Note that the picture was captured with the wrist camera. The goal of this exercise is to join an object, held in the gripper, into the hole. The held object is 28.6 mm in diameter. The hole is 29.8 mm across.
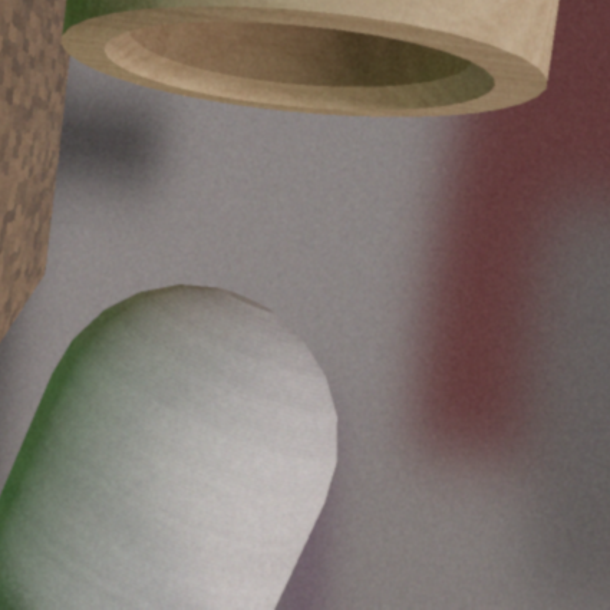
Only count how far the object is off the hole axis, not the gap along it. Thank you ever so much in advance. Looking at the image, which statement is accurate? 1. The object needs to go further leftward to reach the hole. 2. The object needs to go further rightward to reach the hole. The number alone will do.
2

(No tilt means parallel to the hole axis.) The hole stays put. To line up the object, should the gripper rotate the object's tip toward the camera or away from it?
Rotate the tip 1.8° away from the camera.

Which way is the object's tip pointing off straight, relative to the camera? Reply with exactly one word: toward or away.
toward

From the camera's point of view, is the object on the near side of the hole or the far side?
The far side.

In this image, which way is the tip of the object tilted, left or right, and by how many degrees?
Right, 16.3 degrees
